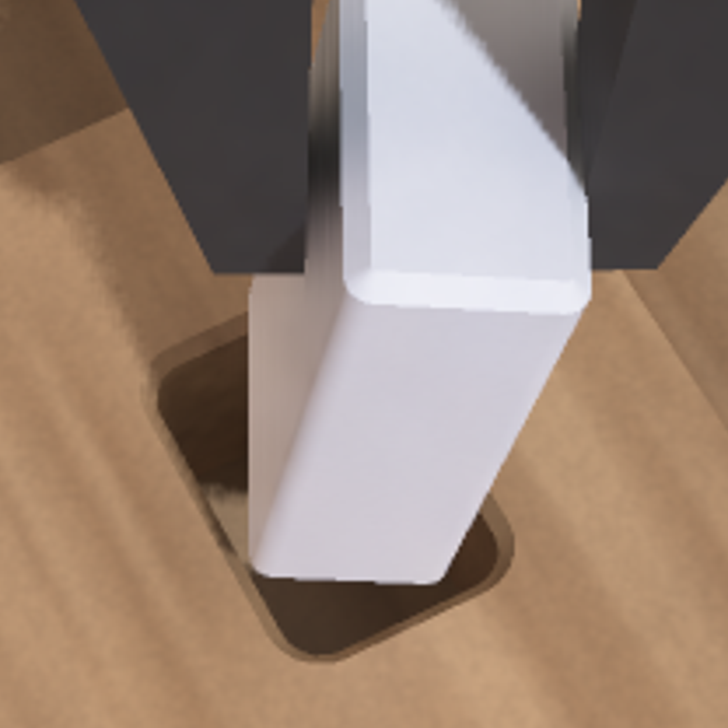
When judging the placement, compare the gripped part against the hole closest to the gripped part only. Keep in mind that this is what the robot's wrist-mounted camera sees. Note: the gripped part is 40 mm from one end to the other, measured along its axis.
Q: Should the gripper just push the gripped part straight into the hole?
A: No. Tilt the gripped part's tail end 10° left and 4° away from the camera, pivoting on its leading end. Turn it 26° counterclockwise, as seen from its tail end. Shift the gripped part 1.3 mm left. Then push it straight in.
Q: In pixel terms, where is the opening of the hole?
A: [323, 466]
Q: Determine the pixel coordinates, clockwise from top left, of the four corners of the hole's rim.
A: [140, 374], [345, 280], [514, 561], [301, 663]
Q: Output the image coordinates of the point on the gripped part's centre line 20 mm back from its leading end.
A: [398, 293]
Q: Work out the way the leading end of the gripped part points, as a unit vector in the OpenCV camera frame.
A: [-0.10, 0.36, 0.93]
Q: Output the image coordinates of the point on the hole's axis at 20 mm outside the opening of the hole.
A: [316, 309]
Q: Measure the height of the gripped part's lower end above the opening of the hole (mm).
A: 2.7 mm
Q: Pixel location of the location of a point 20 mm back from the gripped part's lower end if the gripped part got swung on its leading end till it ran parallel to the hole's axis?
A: [338, 274]
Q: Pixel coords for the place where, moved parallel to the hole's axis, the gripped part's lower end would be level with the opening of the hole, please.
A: [344, 455]
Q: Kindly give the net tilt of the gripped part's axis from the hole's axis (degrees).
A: 10°
